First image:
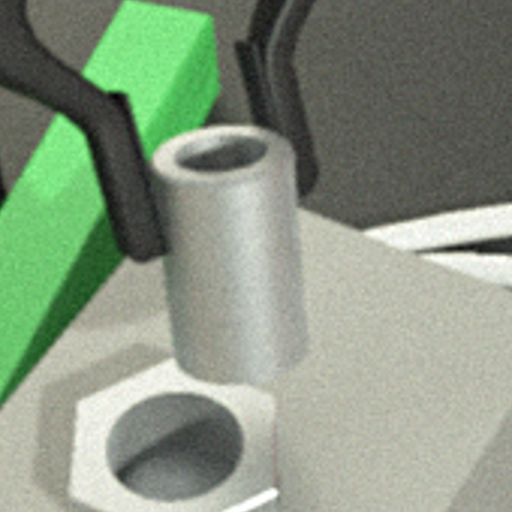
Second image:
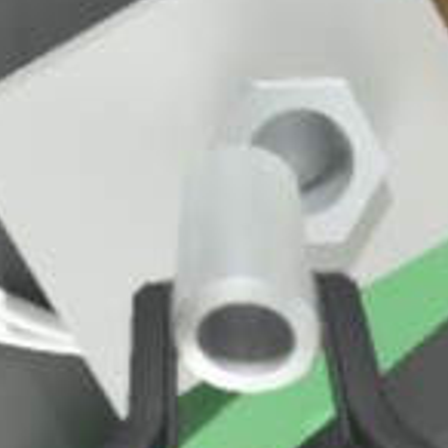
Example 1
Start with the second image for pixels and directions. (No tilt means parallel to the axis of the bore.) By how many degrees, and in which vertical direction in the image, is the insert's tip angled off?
19° up
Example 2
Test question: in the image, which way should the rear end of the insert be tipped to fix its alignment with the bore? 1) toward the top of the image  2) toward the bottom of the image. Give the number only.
1
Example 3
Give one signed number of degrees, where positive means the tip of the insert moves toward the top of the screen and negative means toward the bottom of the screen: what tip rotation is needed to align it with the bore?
-19
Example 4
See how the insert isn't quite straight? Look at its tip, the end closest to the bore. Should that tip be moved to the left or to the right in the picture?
Left
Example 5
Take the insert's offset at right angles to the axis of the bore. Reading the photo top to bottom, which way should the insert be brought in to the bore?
Toward the top
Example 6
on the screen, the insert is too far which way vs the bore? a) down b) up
a
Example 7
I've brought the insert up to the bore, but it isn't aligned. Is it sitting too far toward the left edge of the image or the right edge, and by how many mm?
The left edge, 13 mm
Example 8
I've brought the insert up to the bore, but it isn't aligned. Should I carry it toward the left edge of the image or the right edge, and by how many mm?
The right edge, 13 mm
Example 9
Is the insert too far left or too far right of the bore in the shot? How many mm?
Left, 13 mm
